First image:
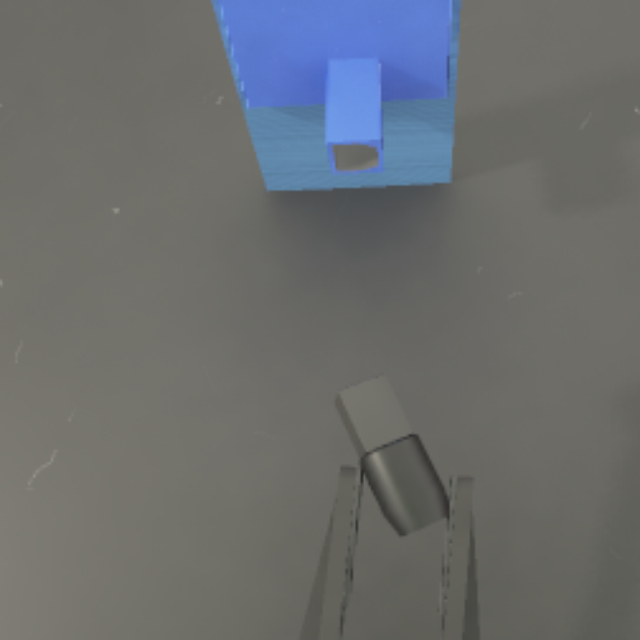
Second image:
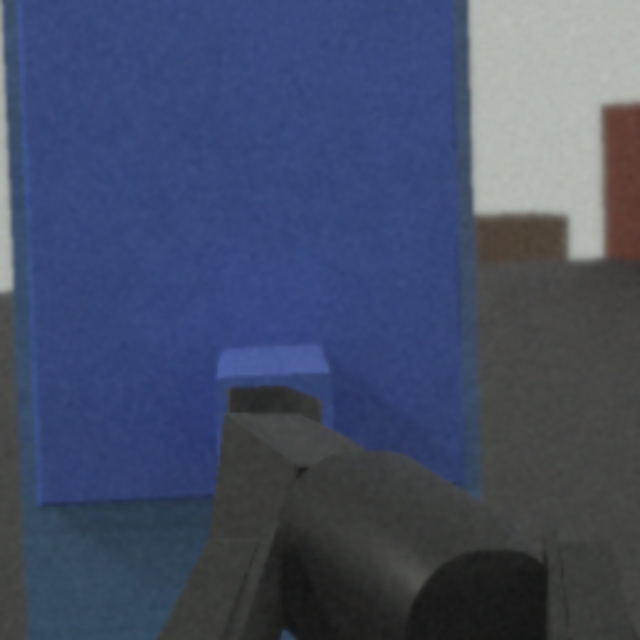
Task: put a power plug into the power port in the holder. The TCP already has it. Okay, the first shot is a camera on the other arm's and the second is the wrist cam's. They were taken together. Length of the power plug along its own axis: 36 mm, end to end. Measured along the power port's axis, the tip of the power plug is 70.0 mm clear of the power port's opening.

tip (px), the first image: (359, 387)
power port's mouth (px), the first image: (356, 157)
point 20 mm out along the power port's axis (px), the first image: (357, 219)
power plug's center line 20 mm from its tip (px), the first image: (394, 463)
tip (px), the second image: (277, 488)
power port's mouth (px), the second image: (275, 438)
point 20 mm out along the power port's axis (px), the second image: (277, 469)
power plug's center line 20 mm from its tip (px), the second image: (375, 563)
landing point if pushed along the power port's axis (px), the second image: (271, 375)
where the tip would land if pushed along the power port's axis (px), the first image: (353, 141)

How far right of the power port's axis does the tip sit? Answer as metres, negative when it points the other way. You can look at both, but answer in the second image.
-0.0005

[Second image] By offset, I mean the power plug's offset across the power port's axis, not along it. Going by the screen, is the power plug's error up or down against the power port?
The error is up on the screen.

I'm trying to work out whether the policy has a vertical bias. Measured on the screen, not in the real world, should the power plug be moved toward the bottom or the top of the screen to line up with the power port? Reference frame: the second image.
Bottom

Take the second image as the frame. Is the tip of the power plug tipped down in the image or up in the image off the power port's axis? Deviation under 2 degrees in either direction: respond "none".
up

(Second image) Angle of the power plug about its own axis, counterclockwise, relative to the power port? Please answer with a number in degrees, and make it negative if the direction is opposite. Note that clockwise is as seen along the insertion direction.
-8
